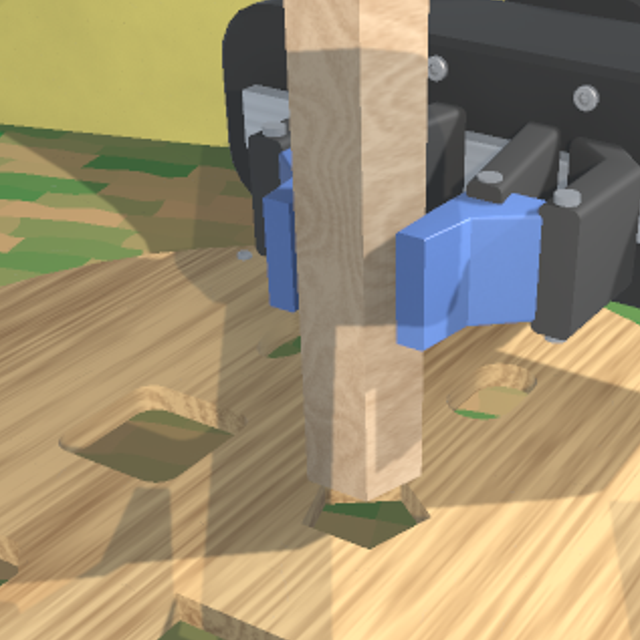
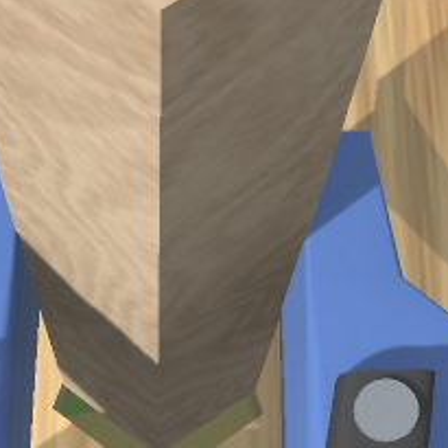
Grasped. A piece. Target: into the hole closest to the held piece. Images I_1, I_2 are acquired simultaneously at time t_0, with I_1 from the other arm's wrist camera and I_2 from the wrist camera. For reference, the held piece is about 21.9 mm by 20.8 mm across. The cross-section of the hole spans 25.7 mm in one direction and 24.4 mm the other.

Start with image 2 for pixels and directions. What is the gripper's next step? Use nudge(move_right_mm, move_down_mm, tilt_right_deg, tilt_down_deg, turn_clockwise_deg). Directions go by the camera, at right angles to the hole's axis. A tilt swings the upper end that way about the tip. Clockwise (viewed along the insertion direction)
nudge(-0.1, 0.2, 0, 0, 0)
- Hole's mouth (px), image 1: (365, 508)
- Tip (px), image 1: (363, 467)
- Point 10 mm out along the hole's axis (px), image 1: (364, 467)
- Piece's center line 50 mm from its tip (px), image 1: (359, 229)
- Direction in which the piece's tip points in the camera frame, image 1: [-0.05, 0.83, 0.56]
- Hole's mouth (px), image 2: (158, 379)
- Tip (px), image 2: (160, 359)
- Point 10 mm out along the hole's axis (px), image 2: (159, 361)
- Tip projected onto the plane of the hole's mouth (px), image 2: (159, 377)
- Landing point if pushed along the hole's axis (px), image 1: (364, 508)
